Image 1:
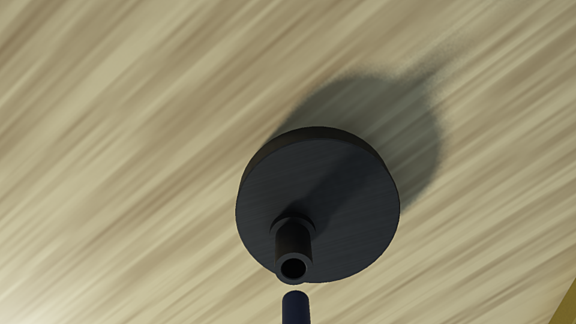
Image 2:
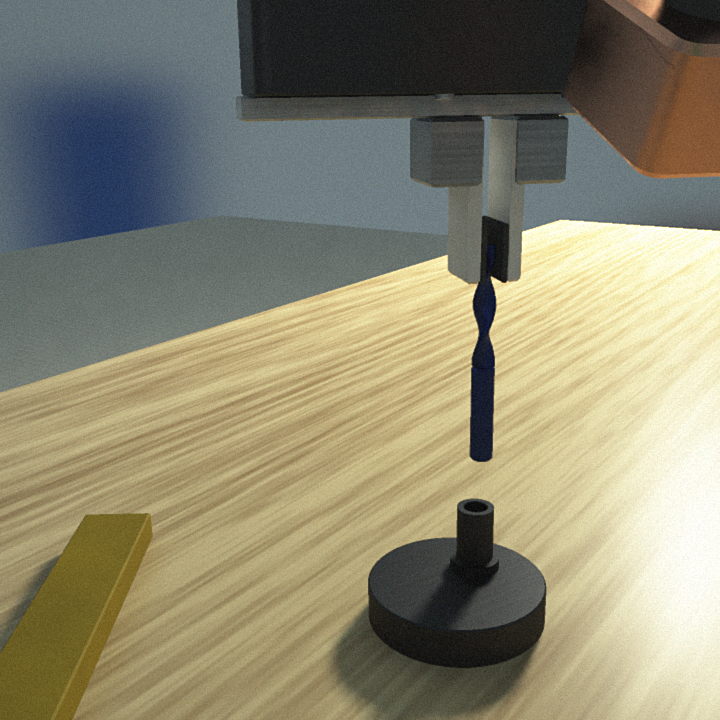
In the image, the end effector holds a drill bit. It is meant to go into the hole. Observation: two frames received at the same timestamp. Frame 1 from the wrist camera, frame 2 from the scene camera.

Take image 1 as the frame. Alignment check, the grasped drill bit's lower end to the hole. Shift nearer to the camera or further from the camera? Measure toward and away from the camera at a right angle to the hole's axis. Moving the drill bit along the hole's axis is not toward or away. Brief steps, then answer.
Image 1: leading end at (295, 299), hole at (293, 269)
Image 2: leading end at (481, 458), hole at (475, 506)
Let g be the gap along the axis, d the offset away from image 1's camera, and s the offset to the right in image 1
s ≈ 0.1 mm
In image 1 it looks 7.6 mm out along the axis: 0.59 g + 0.81 d = 7.6
In image 2 it looks 14.4 mm out along the axis: 0.9 g + 0.4 d - 0.18 s = 14.4
Solving: g = 17.5 mm, d = -3.4 mm
So: further
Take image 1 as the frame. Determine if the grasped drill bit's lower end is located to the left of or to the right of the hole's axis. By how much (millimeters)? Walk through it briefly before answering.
Leading end at (295, 299), hole at (293, 269)
Gap along the axis ≈ 17.7 mm
Pushed straight in, it lands at (294, 259)
Its miss has a component of 0.5 px to the right
Scale that way ≈ 3.4 px/mm
Offset = 0.5 / 3.4 = 0.1 mm
So: right, 0.1 mm
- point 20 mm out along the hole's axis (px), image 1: (295, 316)
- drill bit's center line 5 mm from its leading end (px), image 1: (296, 312)
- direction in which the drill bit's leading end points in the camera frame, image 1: [-0.01, -0.39, 0.92]
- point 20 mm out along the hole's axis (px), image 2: (476, 447)
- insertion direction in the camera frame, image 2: [0.02, 0.96, 0.29]
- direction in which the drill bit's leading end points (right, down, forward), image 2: [0.02, 0.96, 0.29]
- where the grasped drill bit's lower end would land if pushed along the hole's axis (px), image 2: (479, 511)
